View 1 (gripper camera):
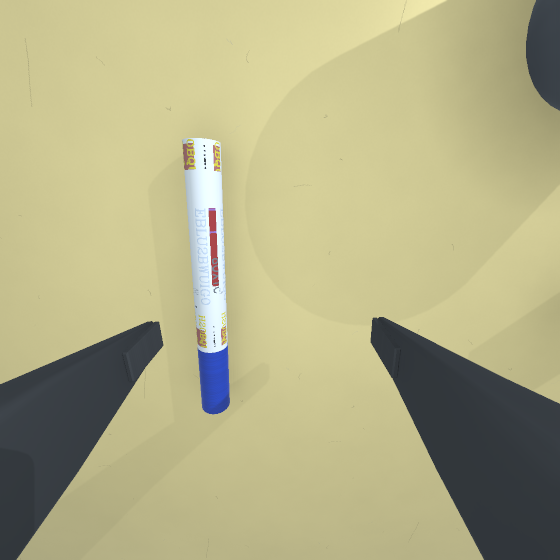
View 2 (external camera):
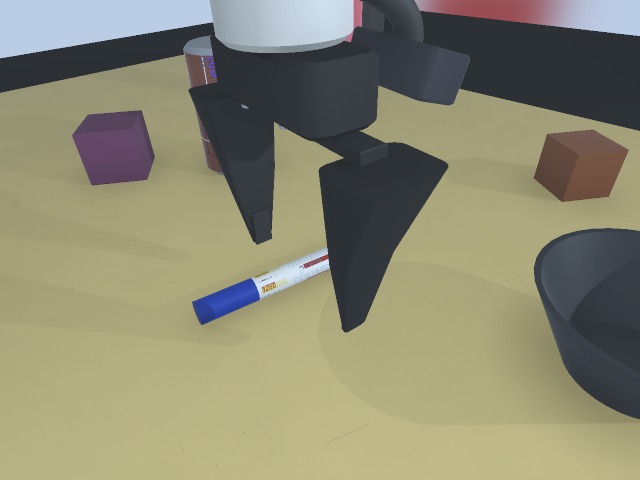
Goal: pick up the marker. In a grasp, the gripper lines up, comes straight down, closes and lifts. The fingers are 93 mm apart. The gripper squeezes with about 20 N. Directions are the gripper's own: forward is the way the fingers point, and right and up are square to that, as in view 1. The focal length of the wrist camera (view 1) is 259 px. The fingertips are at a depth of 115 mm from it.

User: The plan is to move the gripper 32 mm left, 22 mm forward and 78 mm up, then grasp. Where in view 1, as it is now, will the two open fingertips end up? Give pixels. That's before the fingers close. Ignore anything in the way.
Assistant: [83, 153] and [293, 145]

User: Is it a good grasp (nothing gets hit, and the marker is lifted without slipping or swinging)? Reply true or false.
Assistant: true

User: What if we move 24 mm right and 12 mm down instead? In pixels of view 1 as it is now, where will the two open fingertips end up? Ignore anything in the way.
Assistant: [217, 356] and [422, 353]
